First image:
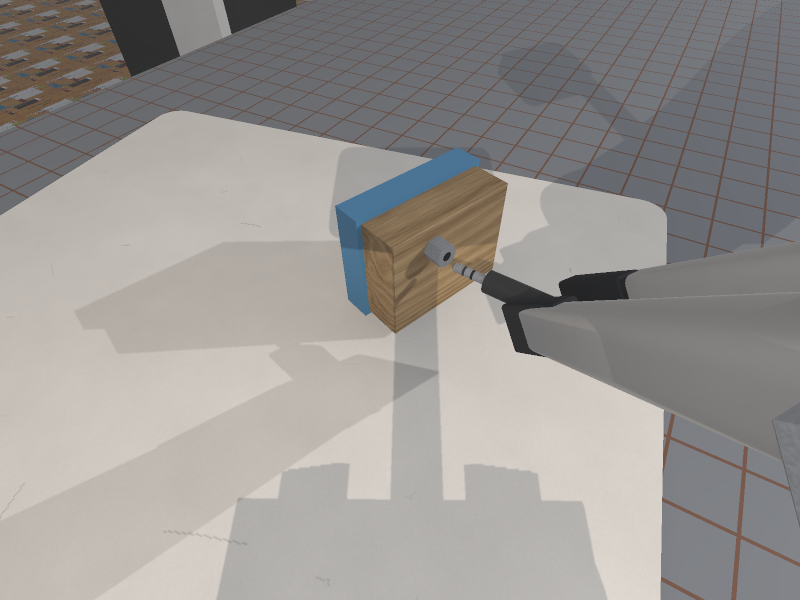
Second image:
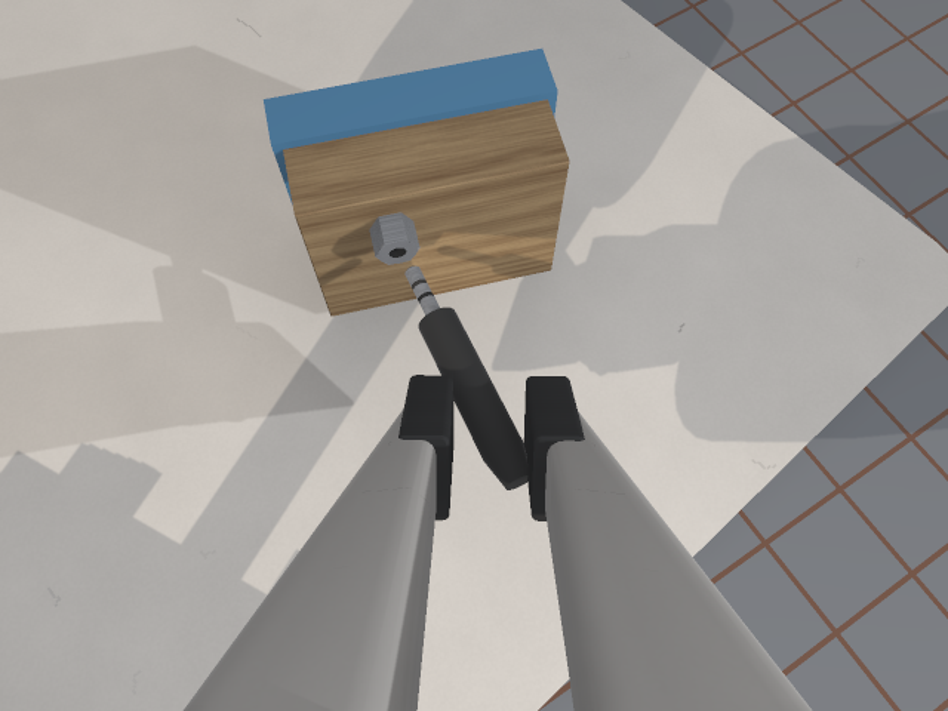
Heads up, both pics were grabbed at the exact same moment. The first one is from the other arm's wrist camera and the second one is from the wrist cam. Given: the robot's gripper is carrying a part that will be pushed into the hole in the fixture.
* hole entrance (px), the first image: [446, 256]
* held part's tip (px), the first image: [454, 266]
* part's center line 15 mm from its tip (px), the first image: [490, 282]
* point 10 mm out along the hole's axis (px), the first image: [467, 271]
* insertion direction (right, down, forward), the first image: [-0.65, -0.55, 0.52]
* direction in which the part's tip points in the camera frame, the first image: [-0.78, -0.41, 0.47]
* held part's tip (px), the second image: [411, 269]
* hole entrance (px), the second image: [397, 252]
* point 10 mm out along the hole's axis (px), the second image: [407, 292]
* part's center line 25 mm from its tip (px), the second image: [458, 362]
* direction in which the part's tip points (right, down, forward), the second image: [-0.42, -0.80, 0.43]
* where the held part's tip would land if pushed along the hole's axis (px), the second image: [409, 262]
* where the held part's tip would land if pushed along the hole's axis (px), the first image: [450, 263]
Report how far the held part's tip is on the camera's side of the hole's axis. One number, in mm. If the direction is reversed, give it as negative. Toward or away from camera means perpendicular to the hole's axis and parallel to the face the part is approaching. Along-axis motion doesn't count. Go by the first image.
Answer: -5
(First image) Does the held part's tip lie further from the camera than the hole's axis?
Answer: yes
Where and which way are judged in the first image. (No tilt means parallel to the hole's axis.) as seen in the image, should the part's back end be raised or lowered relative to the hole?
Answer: it should be lowered.
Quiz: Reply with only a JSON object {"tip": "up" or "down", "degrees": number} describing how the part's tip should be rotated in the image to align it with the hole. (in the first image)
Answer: {"tip": "up", "degrees": 11}
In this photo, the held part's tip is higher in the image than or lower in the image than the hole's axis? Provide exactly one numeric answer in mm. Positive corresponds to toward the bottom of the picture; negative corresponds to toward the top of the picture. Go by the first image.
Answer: 1
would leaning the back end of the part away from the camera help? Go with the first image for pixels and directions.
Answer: no
